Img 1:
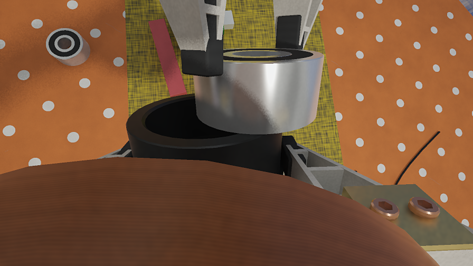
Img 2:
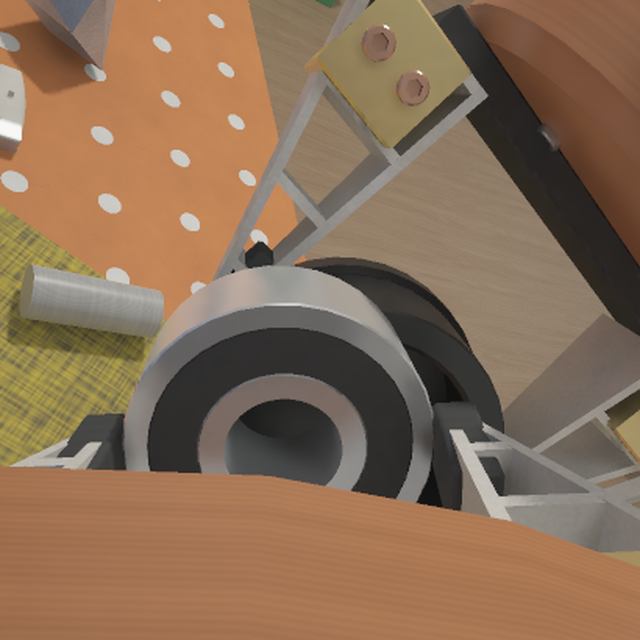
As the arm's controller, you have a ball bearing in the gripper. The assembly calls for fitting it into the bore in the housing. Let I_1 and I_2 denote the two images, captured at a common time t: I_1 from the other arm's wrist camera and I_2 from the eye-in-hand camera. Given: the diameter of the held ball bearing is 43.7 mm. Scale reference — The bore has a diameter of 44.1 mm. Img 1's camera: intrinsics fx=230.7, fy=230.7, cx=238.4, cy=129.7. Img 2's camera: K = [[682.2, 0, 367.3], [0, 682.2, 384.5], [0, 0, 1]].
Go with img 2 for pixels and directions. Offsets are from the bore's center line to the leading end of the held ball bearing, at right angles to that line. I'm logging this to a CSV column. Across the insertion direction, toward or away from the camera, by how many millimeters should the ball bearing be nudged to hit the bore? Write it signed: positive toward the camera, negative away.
-14.5
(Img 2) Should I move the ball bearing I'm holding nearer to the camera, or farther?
I should move it farther.
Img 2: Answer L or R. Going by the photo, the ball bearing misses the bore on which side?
L
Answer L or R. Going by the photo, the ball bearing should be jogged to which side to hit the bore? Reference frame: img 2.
R
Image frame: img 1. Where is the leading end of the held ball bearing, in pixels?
(255, 109)
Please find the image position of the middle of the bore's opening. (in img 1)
(207, 111)
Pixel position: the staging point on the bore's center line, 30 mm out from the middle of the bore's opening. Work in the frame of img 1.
(200, 22)
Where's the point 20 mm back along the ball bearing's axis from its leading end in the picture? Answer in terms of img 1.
(256, 53)
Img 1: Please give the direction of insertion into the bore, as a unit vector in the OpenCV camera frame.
[0.01, 0.91, 0.41]
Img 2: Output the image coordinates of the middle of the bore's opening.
(353, 457)
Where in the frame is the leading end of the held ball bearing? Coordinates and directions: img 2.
(280, 394)
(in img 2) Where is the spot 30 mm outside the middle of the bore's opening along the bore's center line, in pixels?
(379, 565)
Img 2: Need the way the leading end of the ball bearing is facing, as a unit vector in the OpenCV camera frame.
[-0.14, -0.40, 0.91]
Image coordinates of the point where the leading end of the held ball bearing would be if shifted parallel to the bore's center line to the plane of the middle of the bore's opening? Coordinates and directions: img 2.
(280, 393)
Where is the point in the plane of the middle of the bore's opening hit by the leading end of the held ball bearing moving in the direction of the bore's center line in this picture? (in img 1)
(255, 109)
